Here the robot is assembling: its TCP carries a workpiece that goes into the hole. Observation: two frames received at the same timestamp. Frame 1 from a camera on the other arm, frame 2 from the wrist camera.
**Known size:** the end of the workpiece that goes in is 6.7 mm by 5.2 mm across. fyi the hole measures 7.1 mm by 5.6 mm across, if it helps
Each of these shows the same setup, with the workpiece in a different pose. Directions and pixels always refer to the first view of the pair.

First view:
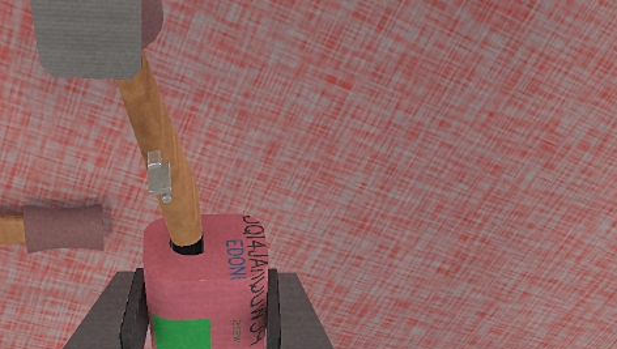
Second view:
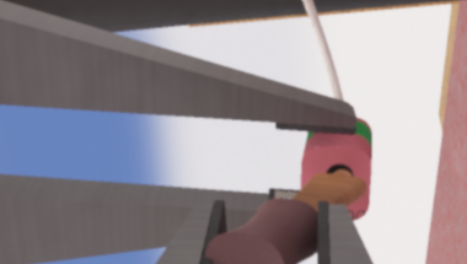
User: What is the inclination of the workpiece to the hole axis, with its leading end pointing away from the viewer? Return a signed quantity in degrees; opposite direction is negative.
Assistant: 14
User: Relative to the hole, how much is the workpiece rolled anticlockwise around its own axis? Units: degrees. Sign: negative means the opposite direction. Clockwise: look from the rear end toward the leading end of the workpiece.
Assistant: 0
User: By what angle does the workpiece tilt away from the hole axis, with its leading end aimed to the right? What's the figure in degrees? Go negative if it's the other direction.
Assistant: 12
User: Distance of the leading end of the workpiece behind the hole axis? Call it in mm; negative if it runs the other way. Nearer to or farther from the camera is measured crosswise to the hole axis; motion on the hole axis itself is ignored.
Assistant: 1.3

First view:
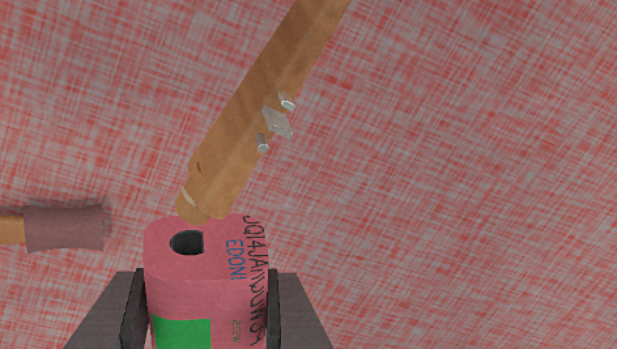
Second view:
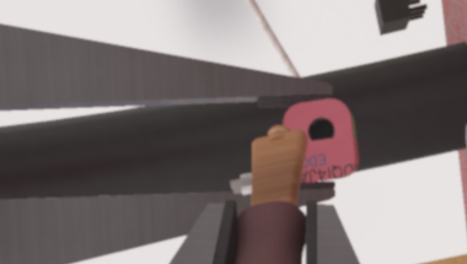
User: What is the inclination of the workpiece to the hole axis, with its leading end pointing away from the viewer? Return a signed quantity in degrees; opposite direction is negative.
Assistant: -2
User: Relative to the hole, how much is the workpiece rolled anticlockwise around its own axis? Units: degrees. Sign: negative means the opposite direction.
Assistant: 4
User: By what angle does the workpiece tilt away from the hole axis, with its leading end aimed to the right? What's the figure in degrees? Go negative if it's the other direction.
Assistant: -30
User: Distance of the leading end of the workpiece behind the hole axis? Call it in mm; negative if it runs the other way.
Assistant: -9.6

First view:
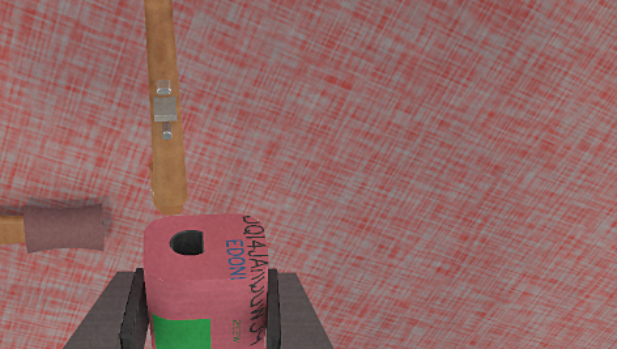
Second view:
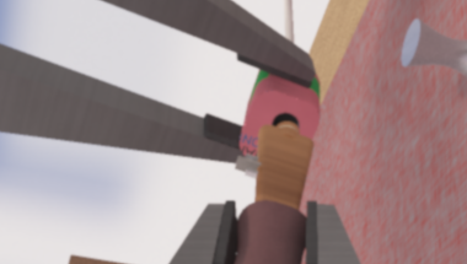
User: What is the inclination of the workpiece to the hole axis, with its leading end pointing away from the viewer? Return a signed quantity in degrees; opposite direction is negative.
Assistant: 1
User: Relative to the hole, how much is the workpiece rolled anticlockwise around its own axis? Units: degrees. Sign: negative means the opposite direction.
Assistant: 1
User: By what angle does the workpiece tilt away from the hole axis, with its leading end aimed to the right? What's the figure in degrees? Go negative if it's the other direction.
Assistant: 0
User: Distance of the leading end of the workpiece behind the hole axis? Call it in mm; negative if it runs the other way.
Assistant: 0.0

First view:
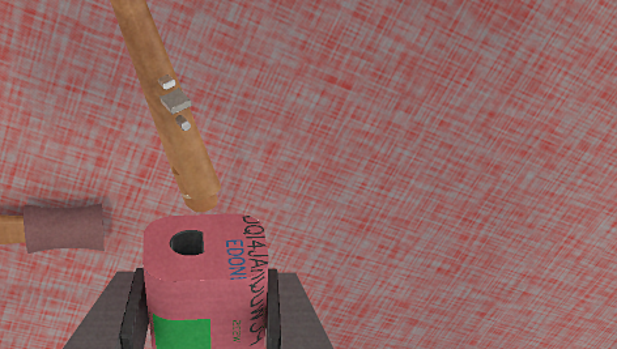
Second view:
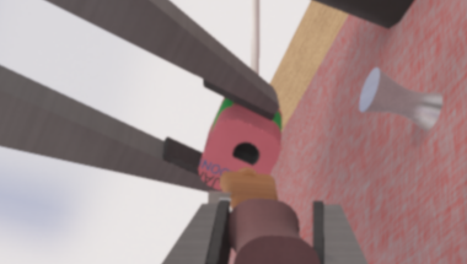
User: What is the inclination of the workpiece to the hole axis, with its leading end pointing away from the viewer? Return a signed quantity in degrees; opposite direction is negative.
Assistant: -2
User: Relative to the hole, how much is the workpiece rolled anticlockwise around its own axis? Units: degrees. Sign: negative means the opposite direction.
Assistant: 18
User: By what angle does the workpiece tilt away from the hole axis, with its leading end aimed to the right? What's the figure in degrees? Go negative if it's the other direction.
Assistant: 17
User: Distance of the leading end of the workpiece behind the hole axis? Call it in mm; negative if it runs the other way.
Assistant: 1.8

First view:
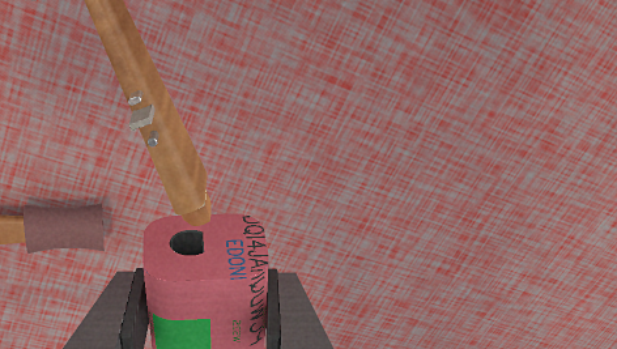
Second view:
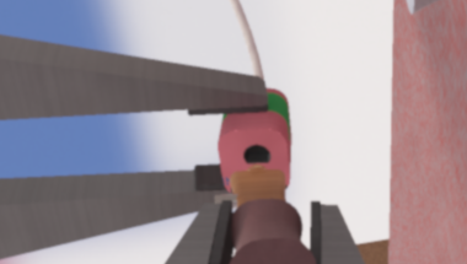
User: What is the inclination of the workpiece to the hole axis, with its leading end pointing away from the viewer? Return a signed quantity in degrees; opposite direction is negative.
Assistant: -8
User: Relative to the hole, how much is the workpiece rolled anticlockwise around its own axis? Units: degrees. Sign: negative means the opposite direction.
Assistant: -4
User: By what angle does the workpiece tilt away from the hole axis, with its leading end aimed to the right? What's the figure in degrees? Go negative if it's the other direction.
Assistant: 20
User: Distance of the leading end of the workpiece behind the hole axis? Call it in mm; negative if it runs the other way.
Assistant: 0.1
